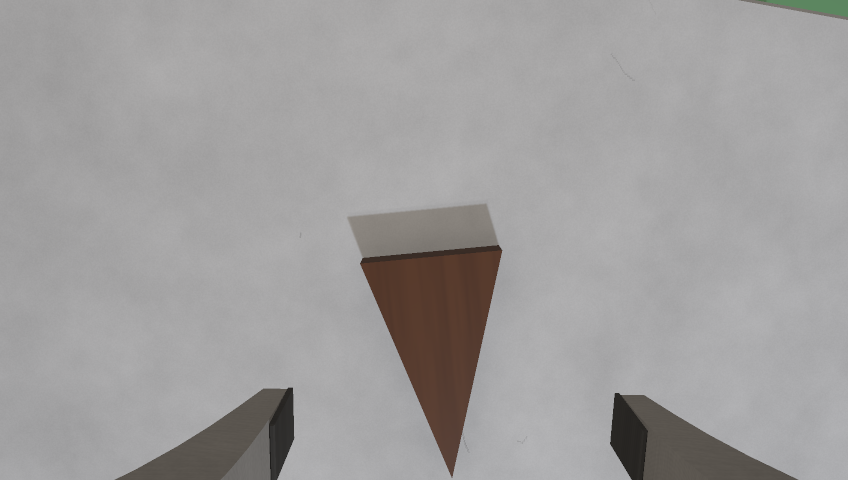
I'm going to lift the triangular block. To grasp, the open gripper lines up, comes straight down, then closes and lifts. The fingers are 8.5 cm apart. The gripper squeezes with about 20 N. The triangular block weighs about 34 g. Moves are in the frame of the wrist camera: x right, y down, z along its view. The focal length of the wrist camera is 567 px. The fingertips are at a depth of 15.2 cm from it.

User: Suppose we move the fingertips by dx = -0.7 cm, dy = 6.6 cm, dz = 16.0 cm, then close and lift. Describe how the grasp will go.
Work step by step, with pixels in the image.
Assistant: Open fingertips: [348, 443] and [503, 446]
Their height above the table: 0.2 cm
Way in: clear.
The fingers overlap it by 1.1 cm from their tips.
Width at the pads: 1.0 cm
Once gripped, the pads press on it about 15° from head-on.
Weight: about 34 g
Center of mass: [438, 330], 6.8 cm horizontally from the middle of where it's gripped
The pads can hold that.
Answer: It's held firmly, and lifts cleanly.

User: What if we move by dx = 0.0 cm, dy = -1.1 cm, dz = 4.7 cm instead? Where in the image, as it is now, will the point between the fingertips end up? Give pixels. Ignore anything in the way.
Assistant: [446, 342]

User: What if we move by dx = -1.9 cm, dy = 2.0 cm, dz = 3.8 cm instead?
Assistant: [391, 439]

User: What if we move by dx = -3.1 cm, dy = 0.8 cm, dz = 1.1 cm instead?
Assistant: [342, 430]

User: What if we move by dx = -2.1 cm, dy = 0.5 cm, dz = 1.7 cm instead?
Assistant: [380, 415]

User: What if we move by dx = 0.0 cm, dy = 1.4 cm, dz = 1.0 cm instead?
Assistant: [452, 456]

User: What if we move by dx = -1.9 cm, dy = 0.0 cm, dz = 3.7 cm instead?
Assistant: [389, 381]

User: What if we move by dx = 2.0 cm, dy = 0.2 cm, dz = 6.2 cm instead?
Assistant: [496, 370]

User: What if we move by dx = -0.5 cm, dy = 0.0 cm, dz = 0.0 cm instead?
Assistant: [435, 415]
